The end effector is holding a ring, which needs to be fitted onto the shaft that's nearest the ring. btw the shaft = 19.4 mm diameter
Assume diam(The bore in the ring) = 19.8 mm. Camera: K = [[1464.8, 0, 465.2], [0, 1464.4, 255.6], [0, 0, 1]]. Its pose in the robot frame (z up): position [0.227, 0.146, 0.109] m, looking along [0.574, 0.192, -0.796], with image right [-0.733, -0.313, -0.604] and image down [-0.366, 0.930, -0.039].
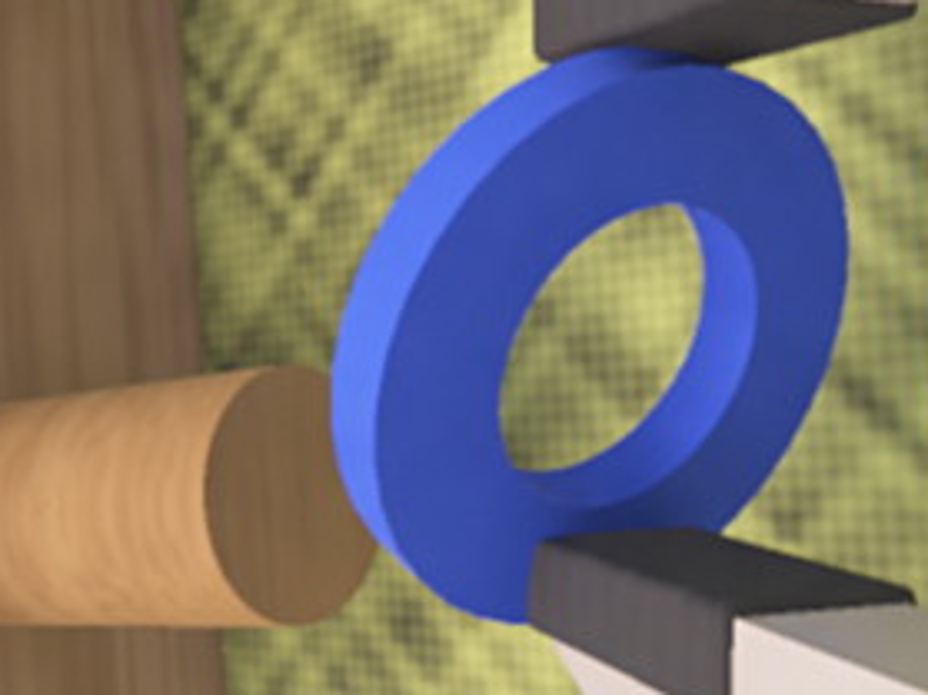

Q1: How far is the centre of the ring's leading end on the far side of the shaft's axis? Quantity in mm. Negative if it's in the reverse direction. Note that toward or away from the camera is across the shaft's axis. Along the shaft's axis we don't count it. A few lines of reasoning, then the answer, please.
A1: Leading end at x=584, y=328, shaft at x=300, y=493
Gap along the axis ≈ 28.0 mm
Pushed straight on, it lands at x=266, y=371
Its miss has a component of 23.3 px closer to the camera
Scale that way ≈ 9.52 px/mm
Offset = 23.3 / 9.52 = 2.4 mm
Answer: -2.4
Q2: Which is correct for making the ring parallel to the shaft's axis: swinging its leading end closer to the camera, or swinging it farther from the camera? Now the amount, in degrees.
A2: 17° closer
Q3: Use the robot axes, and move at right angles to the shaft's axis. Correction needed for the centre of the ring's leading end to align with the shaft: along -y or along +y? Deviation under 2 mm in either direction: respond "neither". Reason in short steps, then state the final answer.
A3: Move down in the image ≈ 9.2 mm, along [-0.50, 0.87, -0.01]
Move farther from the camera ≈ 2.4 mm, along [0.01, -0.01, -1.00]
y: 9.2 × 0.87 + 2.4 × -0.01 = 8.0 mm
Answer: +y
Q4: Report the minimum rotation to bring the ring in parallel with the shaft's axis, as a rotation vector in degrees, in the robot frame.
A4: [8, -13, 30]
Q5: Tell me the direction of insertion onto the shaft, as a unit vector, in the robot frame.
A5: [0.87, 0.50, 0.00]
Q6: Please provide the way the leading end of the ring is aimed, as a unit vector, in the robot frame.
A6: [0.97, -0.01, -0.25]
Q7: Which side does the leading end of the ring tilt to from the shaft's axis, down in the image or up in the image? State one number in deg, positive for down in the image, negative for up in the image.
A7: -29
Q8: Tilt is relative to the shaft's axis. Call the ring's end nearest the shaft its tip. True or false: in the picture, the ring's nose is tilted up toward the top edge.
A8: True
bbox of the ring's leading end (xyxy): [331, 44, 794, 583]
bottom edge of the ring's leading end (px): x=524, y=580
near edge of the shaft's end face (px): x=203, y=507
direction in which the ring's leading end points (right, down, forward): [-0.55, -0.35, 0.75]
